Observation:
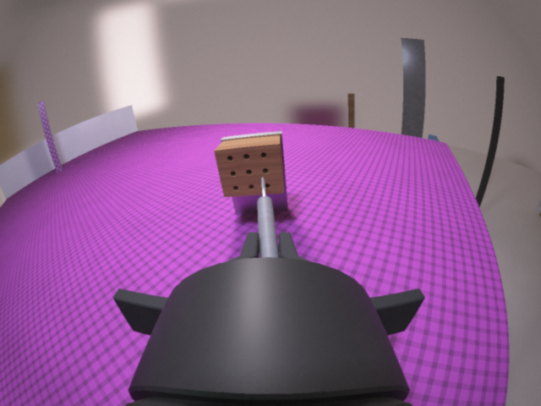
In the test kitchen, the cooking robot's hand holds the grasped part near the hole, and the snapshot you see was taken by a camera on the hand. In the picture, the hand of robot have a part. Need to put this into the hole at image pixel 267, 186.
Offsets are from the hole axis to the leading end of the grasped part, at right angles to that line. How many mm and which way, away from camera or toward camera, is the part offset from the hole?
8.7 mm toward the camera.

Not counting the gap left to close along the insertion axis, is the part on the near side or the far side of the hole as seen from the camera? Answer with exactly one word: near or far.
near

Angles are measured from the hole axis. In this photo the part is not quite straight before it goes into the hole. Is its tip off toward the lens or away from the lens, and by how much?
Toward the lens, 2°

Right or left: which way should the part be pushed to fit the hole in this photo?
It should be pushed to the right.

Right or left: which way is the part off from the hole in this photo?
It's off to the left.

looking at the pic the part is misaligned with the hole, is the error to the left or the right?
to the left

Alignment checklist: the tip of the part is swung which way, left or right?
left

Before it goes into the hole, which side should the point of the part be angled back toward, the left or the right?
It should be angled back toward the right.

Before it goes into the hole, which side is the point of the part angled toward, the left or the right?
It's angled toward the left.
